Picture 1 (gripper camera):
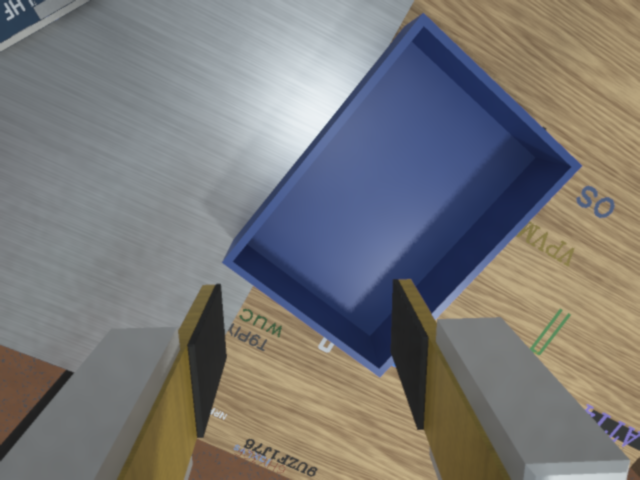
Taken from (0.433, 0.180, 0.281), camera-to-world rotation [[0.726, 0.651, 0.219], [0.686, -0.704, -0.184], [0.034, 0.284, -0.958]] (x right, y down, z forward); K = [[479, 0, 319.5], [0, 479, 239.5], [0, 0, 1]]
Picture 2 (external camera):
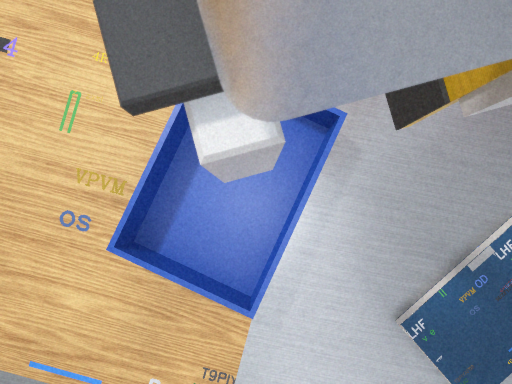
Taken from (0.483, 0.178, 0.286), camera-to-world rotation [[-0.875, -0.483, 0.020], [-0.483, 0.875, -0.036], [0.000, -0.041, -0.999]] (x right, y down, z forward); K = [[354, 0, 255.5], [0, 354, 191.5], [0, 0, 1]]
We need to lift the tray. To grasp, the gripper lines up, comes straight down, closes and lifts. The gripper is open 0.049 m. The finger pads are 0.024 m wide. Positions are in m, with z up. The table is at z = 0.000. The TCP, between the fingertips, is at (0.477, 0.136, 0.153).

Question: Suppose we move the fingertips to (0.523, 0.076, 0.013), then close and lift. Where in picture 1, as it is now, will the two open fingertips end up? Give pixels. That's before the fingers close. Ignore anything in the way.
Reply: (255, 330) and (334, 328)

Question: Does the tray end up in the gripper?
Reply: No.

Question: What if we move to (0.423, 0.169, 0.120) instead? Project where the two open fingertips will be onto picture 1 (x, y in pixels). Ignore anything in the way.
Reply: (179, 102) and (332, 99)

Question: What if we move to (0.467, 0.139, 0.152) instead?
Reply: (206, 290) and (376, 285)

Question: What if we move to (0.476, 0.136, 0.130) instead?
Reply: (234, 290) and (379, 286)

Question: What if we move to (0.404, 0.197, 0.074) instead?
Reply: (215, 13) and (339, 12)

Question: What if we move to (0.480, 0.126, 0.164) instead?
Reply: (202, 371) and (380, 365)

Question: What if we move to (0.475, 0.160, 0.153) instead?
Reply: (276, 259) and (448, 254)

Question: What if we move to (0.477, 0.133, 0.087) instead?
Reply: (244, 255) and (359, 253)

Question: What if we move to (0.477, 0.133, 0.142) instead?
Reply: (223, 312) and (378, 307)
